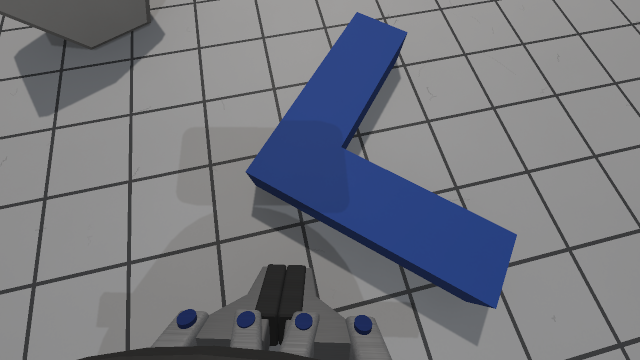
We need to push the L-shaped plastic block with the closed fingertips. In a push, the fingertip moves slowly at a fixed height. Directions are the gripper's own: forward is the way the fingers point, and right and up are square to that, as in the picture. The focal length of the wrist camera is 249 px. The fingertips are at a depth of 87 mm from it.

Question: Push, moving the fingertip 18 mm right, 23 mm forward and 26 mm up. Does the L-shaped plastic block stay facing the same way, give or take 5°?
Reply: Yes

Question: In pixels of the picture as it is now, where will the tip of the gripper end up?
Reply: [339, 186]

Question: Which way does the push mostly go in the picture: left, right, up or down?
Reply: up

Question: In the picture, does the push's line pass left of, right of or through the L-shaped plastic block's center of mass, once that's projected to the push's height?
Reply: Through it
